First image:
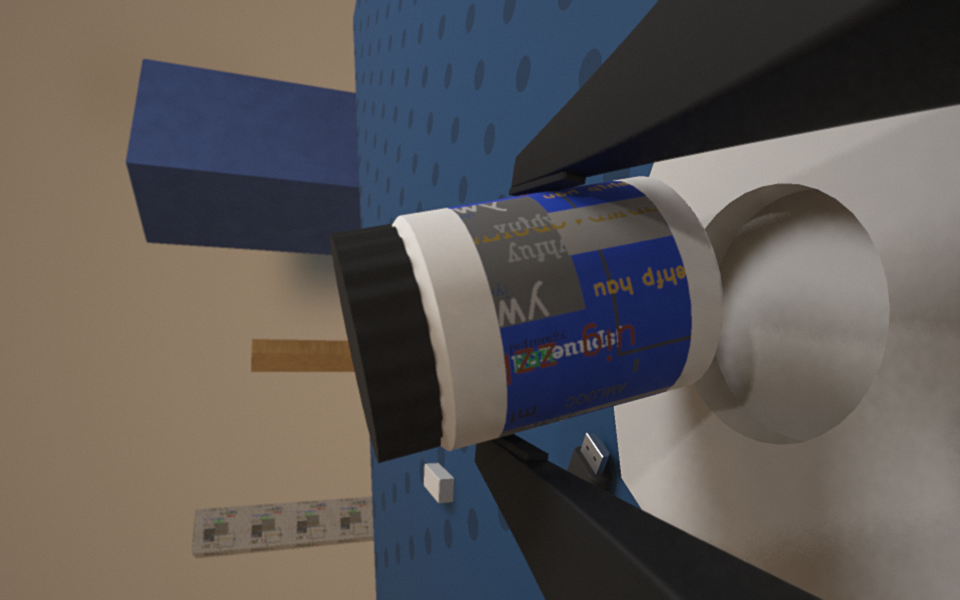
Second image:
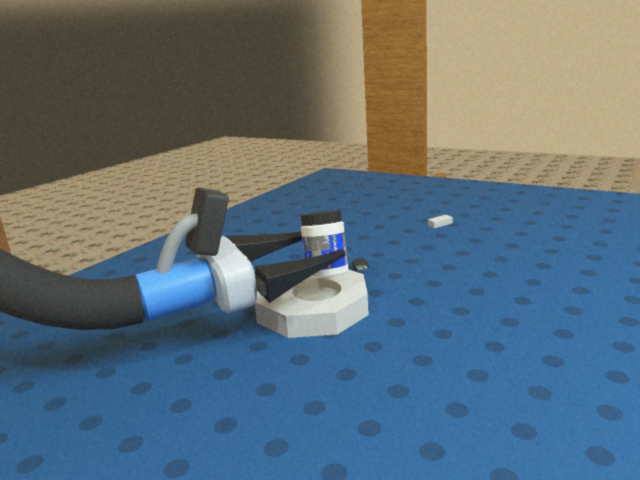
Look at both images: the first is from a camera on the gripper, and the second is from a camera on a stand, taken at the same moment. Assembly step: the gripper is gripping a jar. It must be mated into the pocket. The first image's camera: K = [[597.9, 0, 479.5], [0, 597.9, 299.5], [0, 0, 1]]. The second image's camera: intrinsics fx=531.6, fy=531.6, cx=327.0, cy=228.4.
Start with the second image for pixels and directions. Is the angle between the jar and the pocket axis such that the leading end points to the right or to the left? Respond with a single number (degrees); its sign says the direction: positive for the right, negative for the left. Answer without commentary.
2

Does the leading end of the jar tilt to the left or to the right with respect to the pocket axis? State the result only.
Right
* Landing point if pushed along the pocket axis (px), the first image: x=723, y=285
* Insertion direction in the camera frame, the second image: [0.07, 0.94, 0.34]

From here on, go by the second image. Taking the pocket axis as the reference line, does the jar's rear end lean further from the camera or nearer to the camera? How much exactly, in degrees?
15° further

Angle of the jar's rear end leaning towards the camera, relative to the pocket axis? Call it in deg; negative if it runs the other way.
-15
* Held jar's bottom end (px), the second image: x=327, y=273
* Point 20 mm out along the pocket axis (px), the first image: x=689, y=309
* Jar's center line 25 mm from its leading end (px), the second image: x=325, y=252
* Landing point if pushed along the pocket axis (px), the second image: x=328, y=288
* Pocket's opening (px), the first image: x=762, y=312
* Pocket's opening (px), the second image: x=316, y=289
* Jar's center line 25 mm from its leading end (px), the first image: x=559, y=303
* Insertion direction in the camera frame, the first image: [0.94, 0.04, 0.35]
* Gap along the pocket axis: 19.1 mm
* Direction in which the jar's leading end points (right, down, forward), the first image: [0.95, -0.20, 0.26]
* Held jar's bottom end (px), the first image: x=658, y=281
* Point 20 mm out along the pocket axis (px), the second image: x=315, y=273

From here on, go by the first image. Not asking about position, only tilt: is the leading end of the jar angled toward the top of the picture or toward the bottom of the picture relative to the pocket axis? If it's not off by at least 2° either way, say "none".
Up

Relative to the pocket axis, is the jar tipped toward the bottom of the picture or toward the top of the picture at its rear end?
Down
